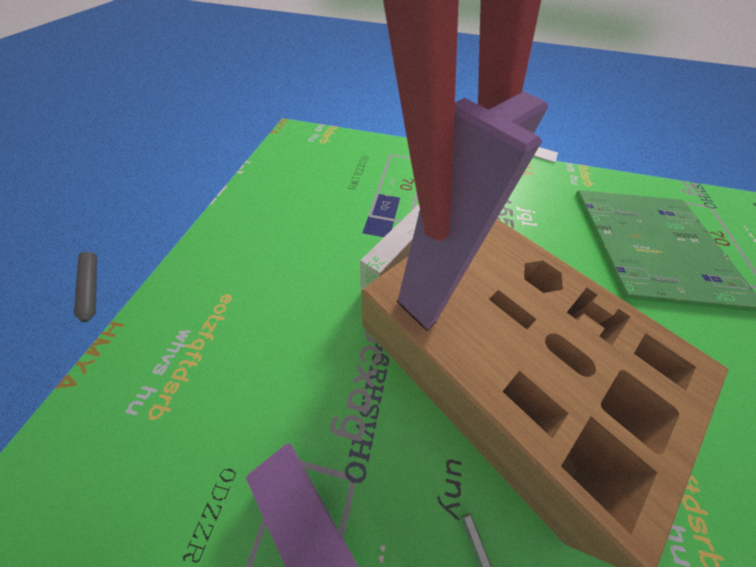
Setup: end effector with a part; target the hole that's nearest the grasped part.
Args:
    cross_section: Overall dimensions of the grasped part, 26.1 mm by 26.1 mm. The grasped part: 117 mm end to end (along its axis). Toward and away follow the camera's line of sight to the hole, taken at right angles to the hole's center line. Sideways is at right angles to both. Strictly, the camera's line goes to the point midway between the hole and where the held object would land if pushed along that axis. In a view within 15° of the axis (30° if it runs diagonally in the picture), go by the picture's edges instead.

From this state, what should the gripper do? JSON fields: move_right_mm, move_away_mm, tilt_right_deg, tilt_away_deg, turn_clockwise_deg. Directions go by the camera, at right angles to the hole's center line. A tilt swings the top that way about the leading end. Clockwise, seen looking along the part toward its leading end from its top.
{"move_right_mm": -0.2, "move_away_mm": 0.0, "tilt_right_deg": -1, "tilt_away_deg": 1, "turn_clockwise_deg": 0}

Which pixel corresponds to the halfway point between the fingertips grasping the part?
(463, 218)

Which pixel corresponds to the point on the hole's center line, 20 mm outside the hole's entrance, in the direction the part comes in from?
(431, 286)

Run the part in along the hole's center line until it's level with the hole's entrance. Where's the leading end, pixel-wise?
(425, 303)

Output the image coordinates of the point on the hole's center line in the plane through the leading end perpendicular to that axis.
(425, 302)

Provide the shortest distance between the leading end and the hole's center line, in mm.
0.2
